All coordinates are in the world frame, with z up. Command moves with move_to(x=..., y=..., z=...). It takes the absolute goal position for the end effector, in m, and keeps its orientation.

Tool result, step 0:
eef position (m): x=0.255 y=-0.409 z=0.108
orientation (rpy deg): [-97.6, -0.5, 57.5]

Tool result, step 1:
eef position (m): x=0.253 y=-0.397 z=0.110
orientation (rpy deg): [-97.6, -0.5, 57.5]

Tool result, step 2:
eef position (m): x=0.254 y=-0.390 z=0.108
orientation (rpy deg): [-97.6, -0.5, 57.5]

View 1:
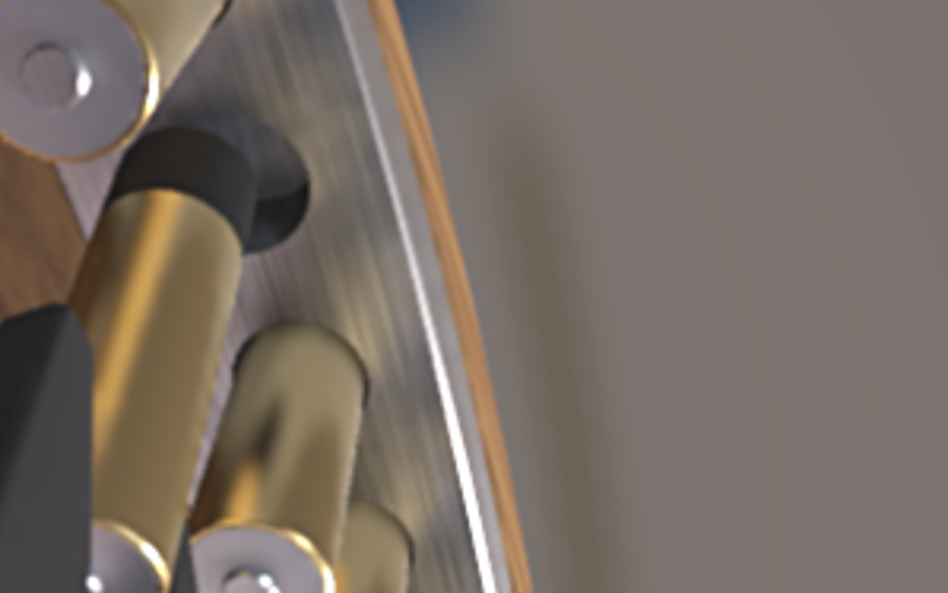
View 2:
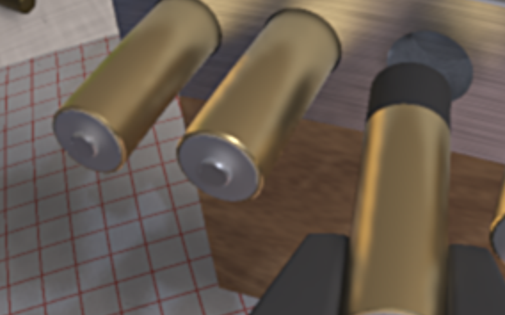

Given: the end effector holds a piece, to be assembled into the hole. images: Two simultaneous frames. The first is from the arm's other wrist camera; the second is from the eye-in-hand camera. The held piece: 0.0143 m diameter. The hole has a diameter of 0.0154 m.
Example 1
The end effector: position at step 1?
x=0.253 y=-0.397 z=0.110

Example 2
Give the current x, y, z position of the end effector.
x=0.254 y=-0.390 z=0.108

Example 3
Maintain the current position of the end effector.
move_to(x=0.254, y=-0.390, z=0.108)
